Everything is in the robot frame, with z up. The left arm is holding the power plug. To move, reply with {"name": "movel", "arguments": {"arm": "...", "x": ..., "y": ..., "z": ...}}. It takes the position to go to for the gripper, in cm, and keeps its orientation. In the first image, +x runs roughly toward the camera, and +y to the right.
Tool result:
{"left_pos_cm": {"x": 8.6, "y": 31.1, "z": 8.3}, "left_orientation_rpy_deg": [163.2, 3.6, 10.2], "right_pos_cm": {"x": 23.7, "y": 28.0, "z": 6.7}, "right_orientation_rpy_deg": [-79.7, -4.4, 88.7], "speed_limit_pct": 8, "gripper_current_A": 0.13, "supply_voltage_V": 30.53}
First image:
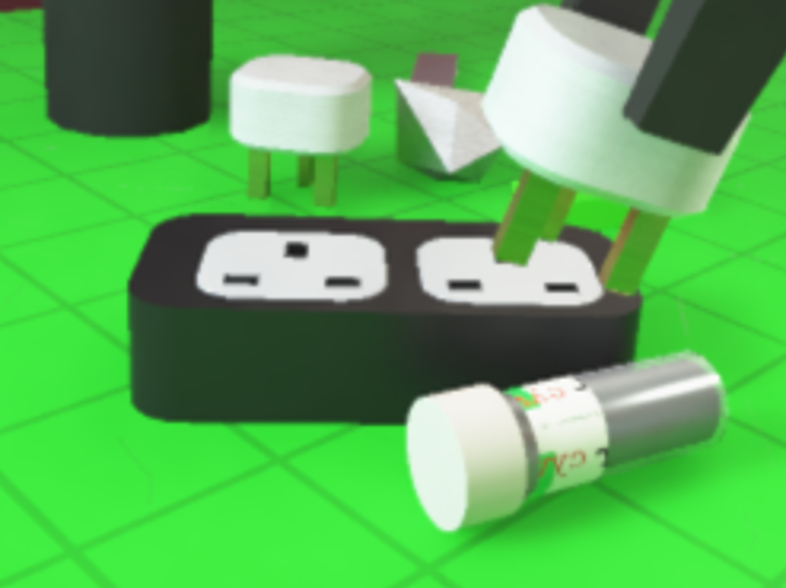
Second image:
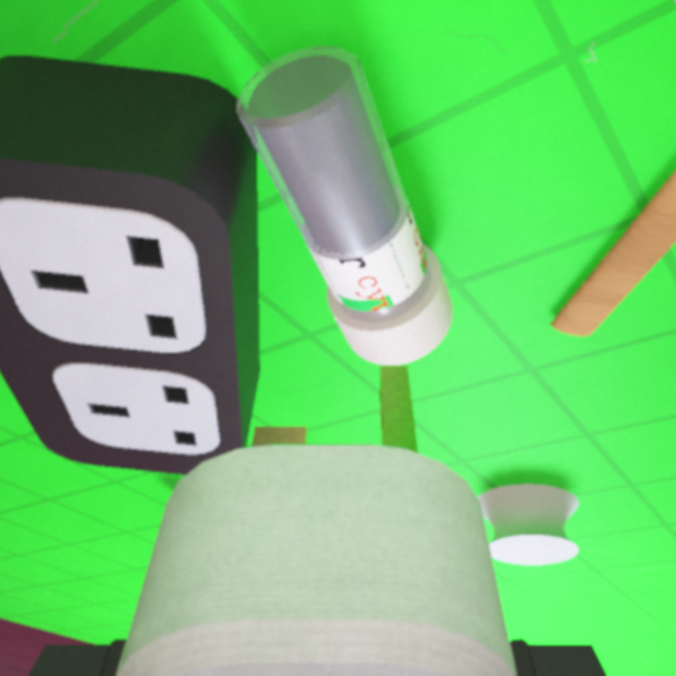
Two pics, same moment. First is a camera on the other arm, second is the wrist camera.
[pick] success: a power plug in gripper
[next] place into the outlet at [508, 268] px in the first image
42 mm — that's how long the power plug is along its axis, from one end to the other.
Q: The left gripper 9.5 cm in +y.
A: {"name": "movel", "arguments": {"arm": "left", "x": 8.6, "y": 40.6, "z": 8.3}}

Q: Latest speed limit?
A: 8%
